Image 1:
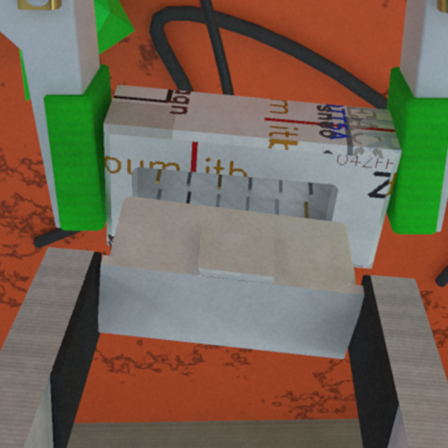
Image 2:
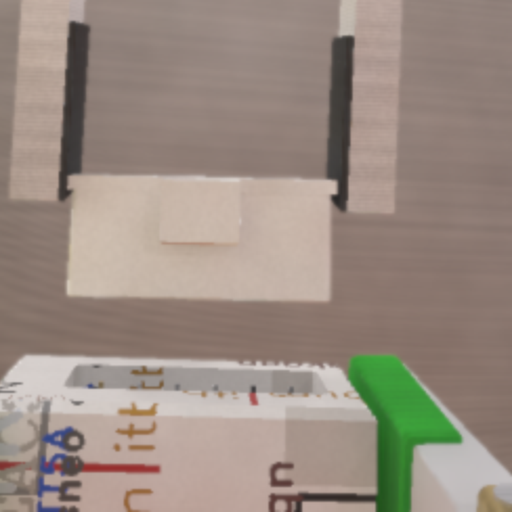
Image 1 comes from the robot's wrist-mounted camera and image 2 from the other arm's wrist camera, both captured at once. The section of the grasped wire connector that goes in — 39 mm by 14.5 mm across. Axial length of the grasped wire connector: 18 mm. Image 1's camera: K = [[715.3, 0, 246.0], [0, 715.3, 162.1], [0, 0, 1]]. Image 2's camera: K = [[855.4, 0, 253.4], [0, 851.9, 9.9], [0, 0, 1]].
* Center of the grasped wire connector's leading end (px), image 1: [231, 240]
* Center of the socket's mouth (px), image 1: [232, 206]
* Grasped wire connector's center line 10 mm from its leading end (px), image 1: [230, 280]
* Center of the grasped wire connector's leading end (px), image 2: [200, 292]
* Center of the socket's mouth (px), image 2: [197, 378]
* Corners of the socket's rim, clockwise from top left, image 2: [76, 364], [316, 371], [330, 394], [61, 387]
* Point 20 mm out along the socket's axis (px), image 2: [203, 246]
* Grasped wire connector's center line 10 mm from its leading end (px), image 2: [203, 226]
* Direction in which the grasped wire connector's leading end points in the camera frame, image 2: [-0.02, 0.98, -0.18]
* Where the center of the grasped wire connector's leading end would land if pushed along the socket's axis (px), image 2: [196, 383]
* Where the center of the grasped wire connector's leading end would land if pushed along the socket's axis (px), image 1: [234, 194]
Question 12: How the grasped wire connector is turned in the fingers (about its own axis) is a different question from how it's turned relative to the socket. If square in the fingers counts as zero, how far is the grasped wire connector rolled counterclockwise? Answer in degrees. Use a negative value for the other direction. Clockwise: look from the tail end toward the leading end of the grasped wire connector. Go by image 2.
-4
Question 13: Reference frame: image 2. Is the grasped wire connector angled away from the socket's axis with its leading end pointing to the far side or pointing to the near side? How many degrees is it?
0 deg
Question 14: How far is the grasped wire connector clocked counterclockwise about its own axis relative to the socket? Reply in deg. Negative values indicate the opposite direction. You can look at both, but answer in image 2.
-4
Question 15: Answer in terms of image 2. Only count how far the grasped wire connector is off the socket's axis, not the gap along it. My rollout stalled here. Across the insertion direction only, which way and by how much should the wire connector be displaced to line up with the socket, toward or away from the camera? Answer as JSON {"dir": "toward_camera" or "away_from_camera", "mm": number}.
{"dir": "away_from_camera", "mm": 2.9}
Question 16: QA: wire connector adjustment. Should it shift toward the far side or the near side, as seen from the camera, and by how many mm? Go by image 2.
Far side, 2.9 mm
